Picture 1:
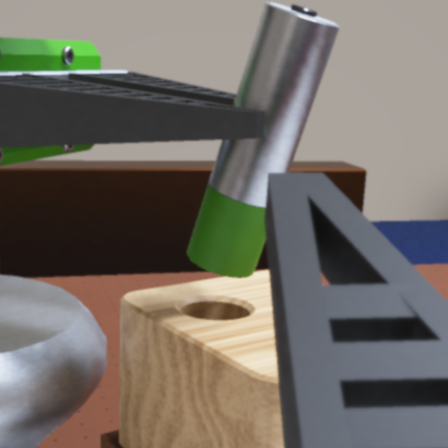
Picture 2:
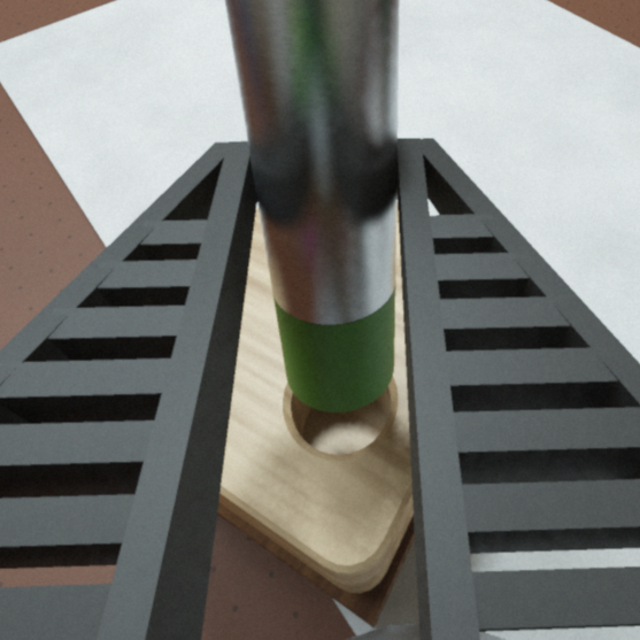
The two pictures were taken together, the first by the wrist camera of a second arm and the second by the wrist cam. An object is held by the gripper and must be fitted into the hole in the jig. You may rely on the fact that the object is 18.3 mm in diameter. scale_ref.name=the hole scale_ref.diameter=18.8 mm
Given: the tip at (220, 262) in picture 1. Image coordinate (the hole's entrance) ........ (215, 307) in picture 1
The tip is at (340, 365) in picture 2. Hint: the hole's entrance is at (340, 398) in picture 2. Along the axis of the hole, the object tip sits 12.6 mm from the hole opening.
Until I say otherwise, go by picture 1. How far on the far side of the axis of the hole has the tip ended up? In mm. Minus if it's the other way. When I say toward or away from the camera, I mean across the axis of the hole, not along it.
-1
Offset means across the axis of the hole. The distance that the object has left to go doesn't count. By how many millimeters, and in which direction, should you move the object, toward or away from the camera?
1 mm away from the camera
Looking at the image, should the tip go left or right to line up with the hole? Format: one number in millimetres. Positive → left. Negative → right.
1
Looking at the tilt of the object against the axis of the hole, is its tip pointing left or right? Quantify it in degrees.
Left, 15°
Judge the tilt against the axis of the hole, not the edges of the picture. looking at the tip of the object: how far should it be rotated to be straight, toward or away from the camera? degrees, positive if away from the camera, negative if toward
-6°
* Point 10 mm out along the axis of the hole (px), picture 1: (216, 271)
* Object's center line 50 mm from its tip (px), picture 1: (282, 76)
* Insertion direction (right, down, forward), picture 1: [-0.04, 0.96, 0.26]
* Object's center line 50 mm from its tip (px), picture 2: (320, 88)
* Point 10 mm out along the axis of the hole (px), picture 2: (337, 377)
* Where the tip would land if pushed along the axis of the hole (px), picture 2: (344, 392)
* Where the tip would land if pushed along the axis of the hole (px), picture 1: (218, 308)
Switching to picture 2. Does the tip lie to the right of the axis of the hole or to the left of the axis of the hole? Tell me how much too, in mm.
Right, 1 mm
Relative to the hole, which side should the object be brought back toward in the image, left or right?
Left
